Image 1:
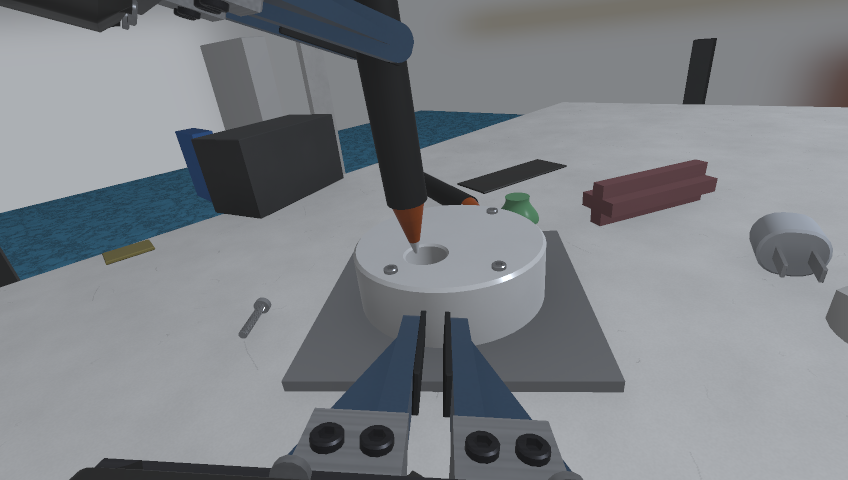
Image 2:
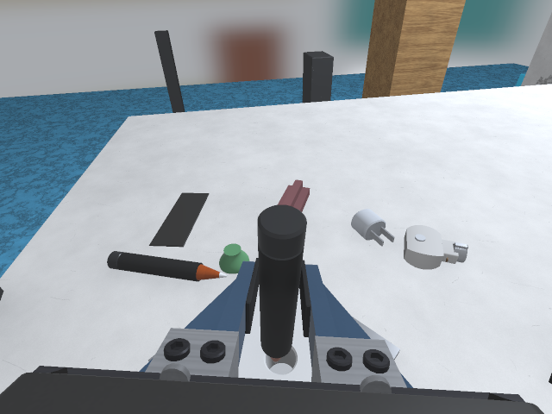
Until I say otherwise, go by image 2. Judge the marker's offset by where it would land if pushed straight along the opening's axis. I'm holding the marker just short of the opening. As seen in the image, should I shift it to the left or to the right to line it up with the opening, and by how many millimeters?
To the right, 3 mm
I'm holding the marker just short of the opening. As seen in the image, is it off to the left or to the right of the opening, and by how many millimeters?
To the left, 3 mm
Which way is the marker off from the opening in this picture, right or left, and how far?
Left, 3 mm
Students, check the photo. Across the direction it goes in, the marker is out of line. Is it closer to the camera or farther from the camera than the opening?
Closer
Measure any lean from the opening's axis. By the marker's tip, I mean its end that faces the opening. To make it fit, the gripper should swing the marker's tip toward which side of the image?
Right
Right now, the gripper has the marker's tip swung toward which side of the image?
Left
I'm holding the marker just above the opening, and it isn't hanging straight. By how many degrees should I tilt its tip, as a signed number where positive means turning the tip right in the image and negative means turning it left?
2.7°
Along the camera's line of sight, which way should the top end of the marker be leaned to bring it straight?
Away from the camera
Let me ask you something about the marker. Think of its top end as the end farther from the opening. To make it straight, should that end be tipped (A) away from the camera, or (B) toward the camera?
A
